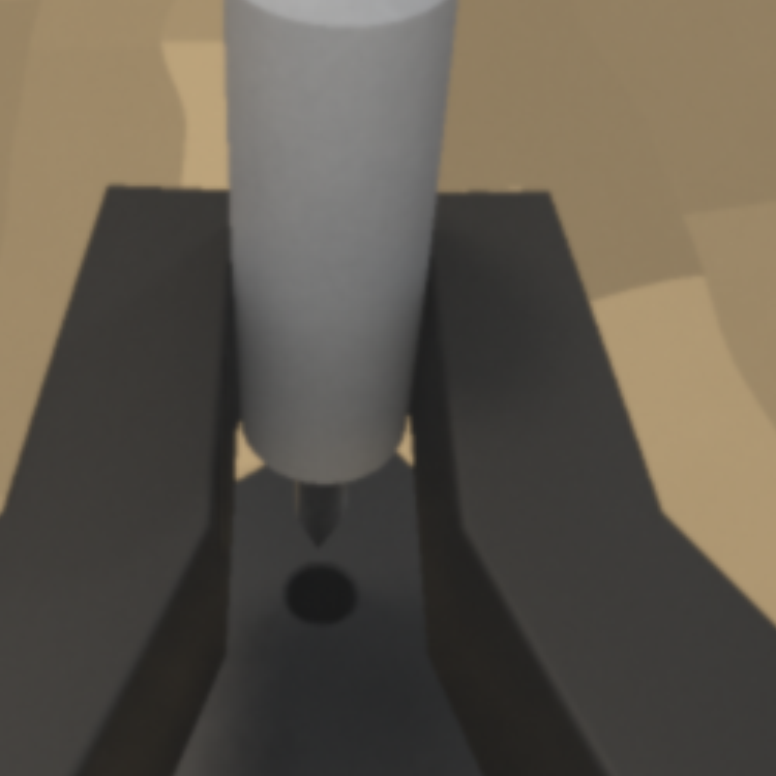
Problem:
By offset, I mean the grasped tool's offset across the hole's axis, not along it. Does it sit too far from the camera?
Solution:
Yes.

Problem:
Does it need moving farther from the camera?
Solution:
No.
